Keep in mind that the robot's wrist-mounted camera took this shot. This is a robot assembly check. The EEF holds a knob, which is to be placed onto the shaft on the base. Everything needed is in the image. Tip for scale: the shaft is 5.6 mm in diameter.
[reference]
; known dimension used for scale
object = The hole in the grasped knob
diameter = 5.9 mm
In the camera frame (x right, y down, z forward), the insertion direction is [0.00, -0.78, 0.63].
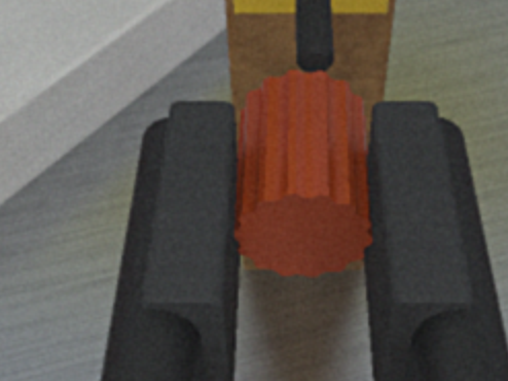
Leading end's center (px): (303, 116)
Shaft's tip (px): (315, 63)
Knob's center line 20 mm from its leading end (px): (303, 232)
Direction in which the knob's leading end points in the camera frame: [0.01, -0.78, 0.63]
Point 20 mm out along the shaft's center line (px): (318, 166)
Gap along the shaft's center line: 11 mm
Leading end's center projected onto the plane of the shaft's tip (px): (302, 64)
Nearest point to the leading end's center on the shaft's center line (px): (316, 114)
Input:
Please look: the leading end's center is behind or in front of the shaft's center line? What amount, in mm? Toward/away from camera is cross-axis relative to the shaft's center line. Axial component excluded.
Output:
0 mm
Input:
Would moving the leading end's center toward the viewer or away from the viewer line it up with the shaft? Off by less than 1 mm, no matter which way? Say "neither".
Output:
neither
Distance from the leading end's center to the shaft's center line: 2 mm
